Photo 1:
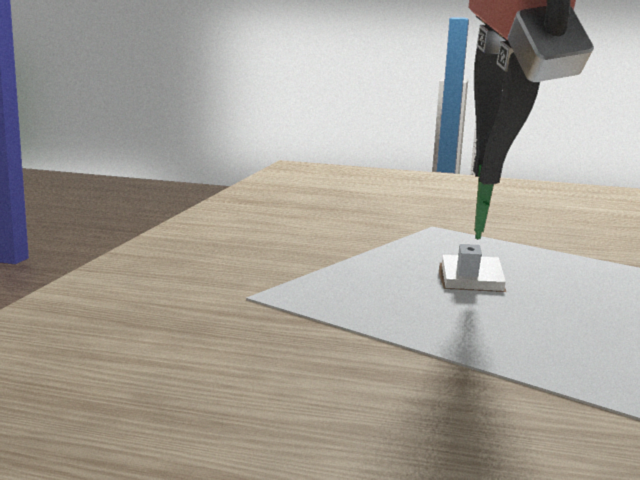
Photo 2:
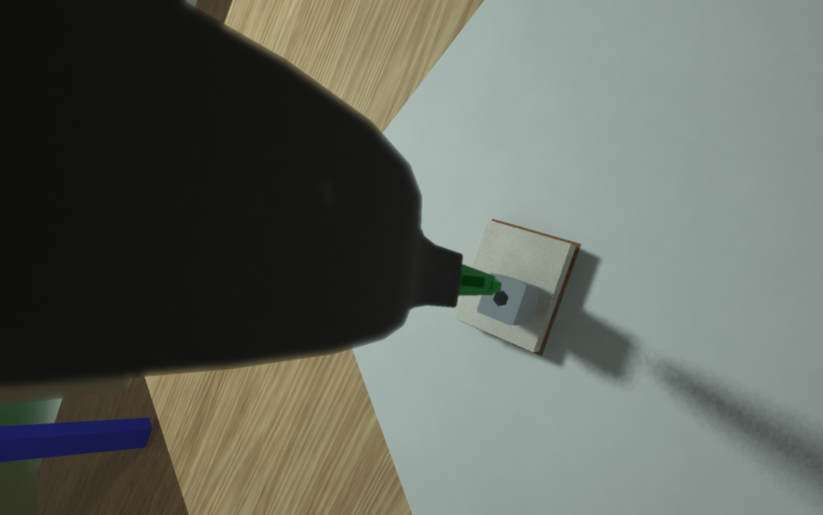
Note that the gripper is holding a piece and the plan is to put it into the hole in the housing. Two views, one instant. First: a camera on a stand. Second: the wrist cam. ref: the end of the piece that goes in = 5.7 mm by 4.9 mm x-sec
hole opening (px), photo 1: [470, 248]
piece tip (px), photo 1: [477, 238]
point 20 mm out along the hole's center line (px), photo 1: [473, 227]
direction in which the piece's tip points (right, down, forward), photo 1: [-0.03, 0.87, 0.49]
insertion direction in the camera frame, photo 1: [-0.03, 0.87, 0.49]
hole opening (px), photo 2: [500, 298]
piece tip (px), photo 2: [495, 286]
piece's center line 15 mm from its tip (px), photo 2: [479, 283]
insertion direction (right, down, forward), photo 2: [0.52, 0.11, 0.85]
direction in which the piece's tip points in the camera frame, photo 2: [0.52, 0.11, 0.85]
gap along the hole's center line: 10.5 mm
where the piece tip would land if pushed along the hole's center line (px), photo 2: [504, 287]
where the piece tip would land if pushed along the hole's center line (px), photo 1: [476, 249]

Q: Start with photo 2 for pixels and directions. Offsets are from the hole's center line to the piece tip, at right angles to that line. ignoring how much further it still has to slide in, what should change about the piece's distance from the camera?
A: make it farther

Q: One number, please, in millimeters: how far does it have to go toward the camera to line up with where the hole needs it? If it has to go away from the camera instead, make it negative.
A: -1.1 mm

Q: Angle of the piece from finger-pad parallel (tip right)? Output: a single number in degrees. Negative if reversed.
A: 2

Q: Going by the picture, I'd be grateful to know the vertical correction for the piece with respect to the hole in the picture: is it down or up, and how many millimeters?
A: Down, 4.5 mm

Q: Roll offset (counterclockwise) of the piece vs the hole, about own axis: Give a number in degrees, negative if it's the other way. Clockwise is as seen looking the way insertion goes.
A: 13

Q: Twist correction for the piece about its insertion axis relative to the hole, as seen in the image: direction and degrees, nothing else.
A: clockwise 13°
